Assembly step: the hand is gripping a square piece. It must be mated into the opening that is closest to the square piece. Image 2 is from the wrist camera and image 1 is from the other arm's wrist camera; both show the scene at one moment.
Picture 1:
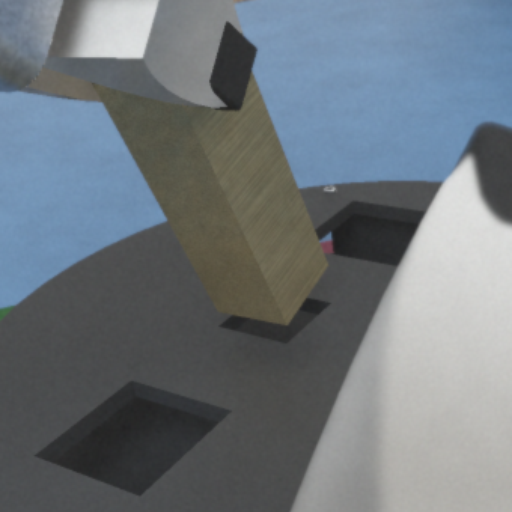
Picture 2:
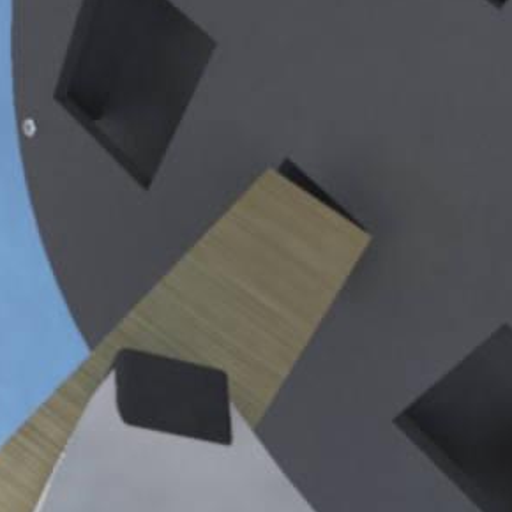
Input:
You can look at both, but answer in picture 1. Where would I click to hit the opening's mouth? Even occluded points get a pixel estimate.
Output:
(275, 314)
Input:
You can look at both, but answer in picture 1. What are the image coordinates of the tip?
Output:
(274, 290)
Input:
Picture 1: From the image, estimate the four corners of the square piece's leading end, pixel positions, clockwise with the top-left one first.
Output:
(262, 259), (326, 268), (287, 324), (222, 312)
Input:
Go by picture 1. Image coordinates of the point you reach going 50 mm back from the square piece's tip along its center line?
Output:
(197, 126)
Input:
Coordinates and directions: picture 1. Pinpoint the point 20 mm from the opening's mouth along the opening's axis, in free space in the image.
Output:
(264, 248)
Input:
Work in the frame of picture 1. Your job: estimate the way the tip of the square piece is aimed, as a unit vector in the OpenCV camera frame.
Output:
[0.25, 0.64, 0.72]
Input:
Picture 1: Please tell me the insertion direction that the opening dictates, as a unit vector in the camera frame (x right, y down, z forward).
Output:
[0.07, 0.82, 0.57]
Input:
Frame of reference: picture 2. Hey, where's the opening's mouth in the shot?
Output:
(295, 235)
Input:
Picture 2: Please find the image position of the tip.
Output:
(290, 244)
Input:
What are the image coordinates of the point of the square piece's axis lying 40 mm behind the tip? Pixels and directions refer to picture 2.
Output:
(201, 359)
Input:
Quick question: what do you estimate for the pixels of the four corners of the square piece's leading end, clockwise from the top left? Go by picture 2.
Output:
(272, 171), (367, 235), (306, 310), (223, 252)
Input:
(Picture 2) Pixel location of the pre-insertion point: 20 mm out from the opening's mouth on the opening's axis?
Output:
(239, 259)
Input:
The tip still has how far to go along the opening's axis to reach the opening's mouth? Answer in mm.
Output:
10.2 mm
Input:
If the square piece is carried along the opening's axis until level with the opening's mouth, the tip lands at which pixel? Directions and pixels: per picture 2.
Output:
(317, 232)
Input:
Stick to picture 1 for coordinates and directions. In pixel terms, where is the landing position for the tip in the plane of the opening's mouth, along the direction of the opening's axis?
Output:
(279, 323)
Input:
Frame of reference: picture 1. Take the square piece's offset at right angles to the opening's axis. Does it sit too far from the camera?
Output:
No.
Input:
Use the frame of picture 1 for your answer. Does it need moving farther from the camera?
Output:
Yes.
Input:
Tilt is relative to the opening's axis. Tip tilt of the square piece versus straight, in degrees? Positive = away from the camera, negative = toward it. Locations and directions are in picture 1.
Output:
+11.3°
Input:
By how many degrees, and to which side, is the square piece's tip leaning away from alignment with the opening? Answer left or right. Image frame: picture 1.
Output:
12.5 degrees, right
